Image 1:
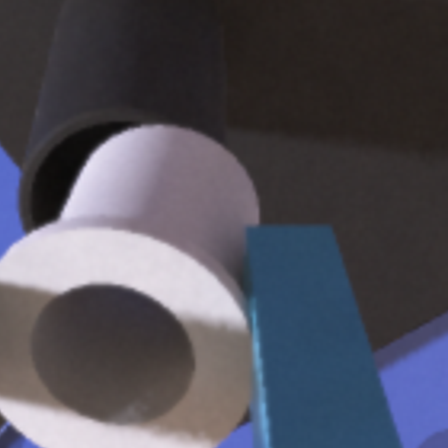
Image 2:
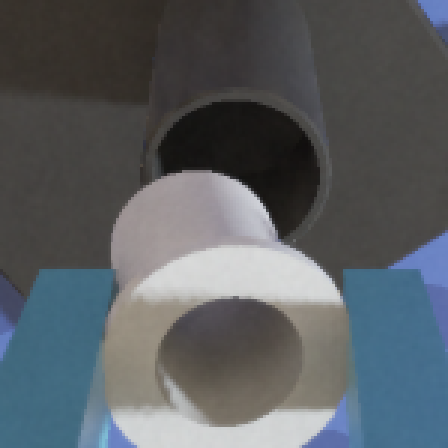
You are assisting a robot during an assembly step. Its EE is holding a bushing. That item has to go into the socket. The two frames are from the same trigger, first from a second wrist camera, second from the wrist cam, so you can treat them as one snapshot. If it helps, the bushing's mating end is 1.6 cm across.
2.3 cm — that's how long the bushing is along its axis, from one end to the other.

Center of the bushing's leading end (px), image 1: (167, 209)
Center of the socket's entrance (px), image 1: (121, 205)
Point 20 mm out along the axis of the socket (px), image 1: (109, 317)
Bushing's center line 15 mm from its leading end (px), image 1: (133, 298)
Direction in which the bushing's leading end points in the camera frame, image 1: [0.18, -0.46, 0.87]
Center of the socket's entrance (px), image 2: (235, 177)
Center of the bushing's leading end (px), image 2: (192, 247)
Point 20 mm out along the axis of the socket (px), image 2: (237, 268)
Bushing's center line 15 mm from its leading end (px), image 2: (215, 318)
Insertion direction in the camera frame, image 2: [-0.03, -0.44, 0.90]
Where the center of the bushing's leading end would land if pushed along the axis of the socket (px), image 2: (193, 212)
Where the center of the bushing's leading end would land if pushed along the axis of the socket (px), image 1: (169, 168)
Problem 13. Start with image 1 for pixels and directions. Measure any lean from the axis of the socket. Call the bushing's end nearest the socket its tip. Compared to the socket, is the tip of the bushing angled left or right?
Right.
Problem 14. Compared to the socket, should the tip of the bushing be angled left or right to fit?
Left.
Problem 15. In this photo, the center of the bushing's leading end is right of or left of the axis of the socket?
Right
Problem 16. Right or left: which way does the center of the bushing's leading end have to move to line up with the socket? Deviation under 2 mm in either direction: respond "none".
Left
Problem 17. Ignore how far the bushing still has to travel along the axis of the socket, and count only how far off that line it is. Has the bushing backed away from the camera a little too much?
No
